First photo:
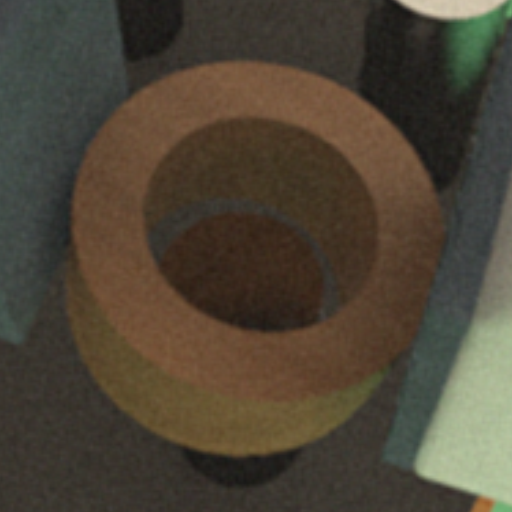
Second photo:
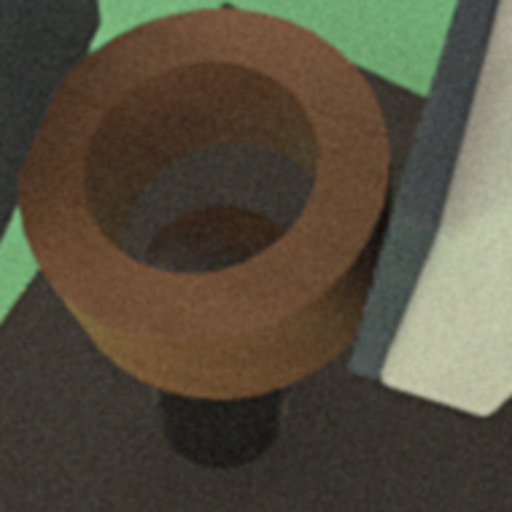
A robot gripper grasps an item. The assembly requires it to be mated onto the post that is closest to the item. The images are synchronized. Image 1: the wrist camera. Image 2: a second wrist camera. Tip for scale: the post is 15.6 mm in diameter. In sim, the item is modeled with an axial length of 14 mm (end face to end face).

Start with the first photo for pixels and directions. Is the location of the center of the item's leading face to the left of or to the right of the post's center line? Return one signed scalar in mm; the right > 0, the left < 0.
-0.4

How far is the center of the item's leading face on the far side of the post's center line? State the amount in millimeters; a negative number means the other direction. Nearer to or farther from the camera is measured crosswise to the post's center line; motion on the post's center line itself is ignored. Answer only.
-2.7

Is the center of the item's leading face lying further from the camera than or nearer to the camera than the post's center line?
nearer

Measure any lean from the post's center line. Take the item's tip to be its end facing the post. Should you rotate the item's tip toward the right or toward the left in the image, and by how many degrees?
Toward the right, 10°

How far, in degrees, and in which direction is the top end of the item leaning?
10° to the right
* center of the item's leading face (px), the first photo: (234, 291)
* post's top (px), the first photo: (239, 286)
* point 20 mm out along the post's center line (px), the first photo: (238, 174)
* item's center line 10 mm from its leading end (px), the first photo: (254, 241)
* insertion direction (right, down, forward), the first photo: [0.00, 0.48, 0.88]
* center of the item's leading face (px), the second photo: (227, 236)
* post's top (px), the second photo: (222, 284)
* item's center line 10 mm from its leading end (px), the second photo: (207, 184)
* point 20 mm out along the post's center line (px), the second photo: (224, 186)
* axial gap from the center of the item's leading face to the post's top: 4.5 mm
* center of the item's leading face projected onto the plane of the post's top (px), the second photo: (226, 256)
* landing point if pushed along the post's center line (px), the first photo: (235, 313)

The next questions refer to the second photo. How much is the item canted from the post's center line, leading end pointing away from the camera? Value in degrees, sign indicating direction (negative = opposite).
-1
